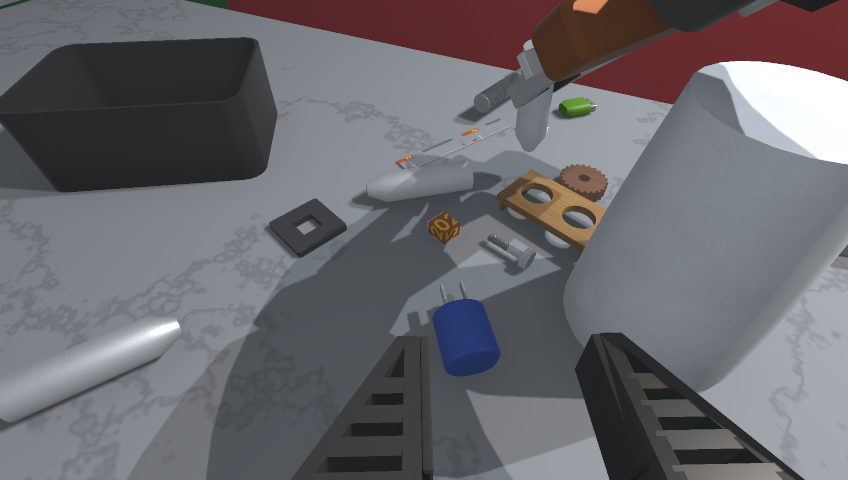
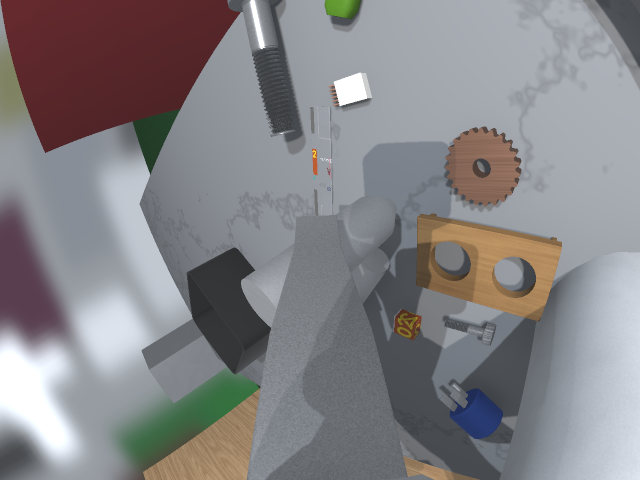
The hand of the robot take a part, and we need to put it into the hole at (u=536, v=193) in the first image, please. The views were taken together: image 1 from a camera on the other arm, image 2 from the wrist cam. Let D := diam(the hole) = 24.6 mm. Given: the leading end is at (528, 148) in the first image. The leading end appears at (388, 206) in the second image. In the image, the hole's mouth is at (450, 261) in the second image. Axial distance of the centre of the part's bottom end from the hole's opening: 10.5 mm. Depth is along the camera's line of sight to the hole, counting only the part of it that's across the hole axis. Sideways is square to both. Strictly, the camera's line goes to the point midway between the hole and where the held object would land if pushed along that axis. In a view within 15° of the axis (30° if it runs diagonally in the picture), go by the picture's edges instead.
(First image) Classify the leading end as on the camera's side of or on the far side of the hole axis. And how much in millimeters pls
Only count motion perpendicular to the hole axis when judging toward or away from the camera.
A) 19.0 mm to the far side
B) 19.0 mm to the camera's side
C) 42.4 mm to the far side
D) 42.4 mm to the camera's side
C
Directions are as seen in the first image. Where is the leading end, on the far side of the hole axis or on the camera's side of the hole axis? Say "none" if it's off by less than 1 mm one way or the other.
Far side
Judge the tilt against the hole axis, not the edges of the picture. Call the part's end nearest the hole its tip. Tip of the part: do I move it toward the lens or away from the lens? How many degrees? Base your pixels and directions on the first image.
Toward the lens, 4°
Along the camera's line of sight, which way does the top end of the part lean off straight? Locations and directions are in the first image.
Toward the camera
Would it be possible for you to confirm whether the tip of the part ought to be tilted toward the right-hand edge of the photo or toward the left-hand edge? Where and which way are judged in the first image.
It ought to be tilted toward the left-hand edge.
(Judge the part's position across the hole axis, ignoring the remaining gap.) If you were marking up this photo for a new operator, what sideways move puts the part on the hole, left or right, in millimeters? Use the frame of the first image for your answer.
Right, 14.9 mm
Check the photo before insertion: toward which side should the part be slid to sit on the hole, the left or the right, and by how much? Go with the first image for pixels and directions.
The right, 14.9 mm
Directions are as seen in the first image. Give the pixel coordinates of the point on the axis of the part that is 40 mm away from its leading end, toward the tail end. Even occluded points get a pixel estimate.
(534, 105)
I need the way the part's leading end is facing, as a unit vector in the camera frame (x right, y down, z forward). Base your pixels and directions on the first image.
[0.09, 0.64, 0.76]
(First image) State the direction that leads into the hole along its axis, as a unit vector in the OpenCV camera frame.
[-0.01, 0.68, 0.73]
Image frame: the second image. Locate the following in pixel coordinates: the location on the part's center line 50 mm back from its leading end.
(325, 256)
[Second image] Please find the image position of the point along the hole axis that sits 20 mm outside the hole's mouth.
(436, 280)
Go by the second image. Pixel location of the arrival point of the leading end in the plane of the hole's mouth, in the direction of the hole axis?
(397, 200)
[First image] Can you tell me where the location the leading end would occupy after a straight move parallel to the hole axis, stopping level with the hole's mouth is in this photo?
(526, 158)
